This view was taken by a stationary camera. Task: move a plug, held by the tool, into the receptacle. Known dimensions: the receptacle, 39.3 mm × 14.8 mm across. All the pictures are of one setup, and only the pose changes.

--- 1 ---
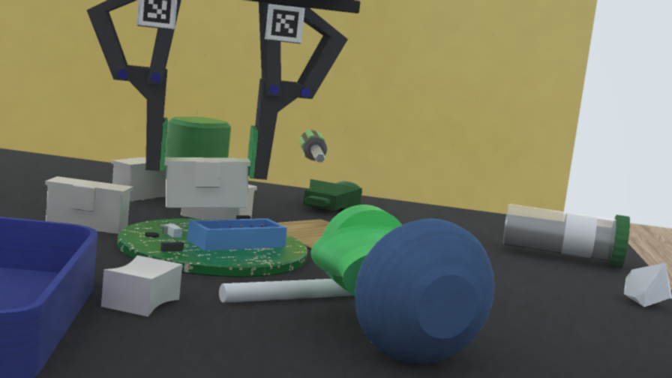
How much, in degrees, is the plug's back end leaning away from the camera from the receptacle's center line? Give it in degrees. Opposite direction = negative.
2
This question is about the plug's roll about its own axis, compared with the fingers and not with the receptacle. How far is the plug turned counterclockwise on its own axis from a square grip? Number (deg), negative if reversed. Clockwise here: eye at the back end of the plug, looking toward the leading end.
0
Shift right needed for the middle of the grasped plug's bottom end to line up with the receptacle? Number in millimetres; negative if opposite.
16.2
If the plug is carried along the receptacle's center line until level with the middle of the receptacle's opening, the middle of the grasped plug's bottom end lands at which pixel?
(205, 220)
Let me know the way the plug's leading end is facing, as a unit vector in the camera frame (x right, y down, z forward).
[-0.03, 0.99, 0.15]

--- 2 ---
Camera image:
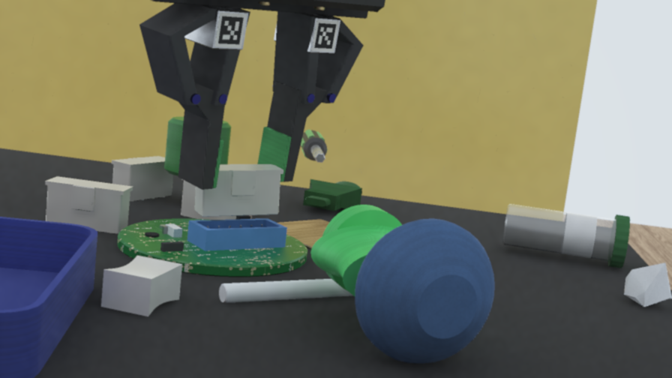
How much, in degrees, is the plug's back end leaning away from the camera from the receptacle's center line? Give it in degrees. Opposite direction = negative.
-1
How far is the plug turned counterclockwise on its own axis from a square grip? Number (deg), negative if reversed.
-22
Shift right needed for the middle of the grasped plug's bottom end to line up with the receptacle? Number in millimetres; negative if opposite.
1.5
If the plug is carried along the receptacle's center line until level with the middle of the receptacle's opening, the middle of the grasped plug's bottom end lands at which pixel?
(235, 222)
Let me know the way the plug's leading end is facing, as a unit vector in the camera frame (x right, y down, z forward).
[-0.07, 0.98, 0.20]
